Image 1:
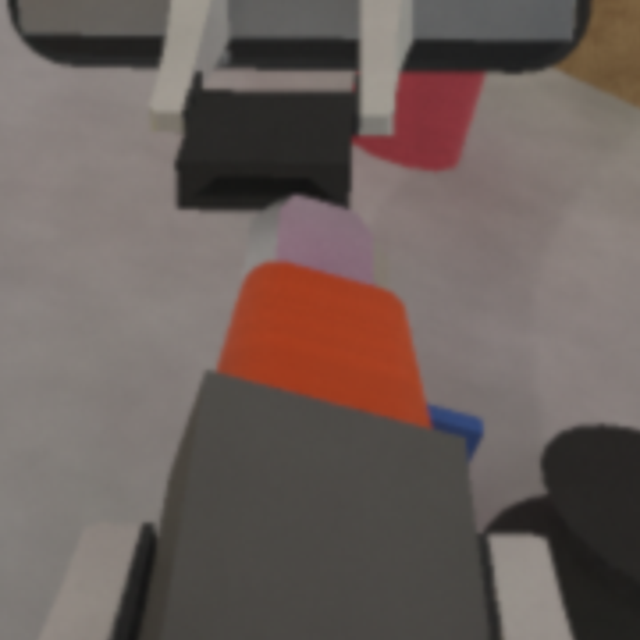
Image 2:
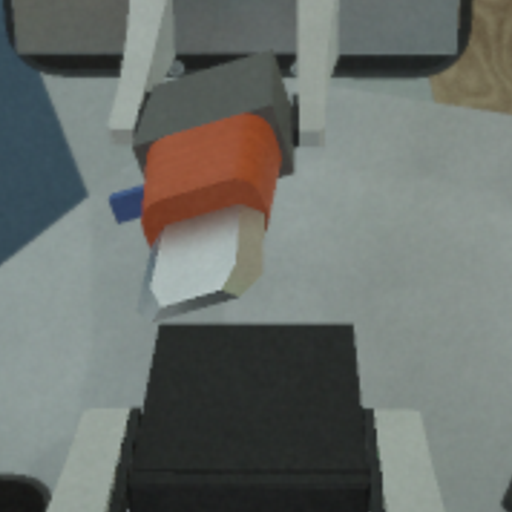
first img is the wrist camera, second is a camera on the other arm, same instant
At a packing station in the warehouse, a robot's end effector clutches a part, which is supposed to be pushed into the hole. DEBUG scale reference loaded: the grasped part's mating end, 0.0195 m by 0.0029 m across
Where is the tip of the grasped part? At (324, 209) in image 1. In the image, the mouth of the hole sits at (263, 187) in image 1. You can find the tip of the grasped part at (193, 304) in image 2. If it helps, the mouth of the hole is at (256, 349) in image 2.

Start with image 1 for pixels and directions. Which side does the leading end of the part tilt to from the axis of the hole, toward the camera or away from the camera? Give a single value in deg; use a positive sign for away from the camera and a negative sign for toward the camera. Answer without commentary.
-3
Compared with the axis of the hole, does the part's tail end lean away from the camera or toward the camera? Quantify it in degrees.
3° away
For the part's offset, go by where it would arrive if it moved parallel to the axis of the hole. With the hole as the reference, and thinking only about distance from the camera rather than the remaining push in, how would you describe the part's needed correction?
Further from the camera
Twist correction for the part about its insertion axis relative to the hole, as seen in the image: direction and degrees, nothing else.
counterclockwise 18°
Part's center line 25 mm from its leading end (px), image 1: (320, 322)
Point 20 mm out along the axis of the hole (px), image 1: (250, 259)
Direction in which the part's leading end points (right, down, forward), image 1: [0.02, -0.41, 0.91]
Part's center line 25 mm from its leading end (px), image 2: (205, 217)
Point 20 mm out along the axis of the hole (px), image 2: (260, 261)
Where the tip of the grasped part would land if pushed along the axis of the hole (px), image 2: (187, 342)
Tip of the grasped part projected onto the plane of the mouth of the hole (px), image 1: (325, 182)
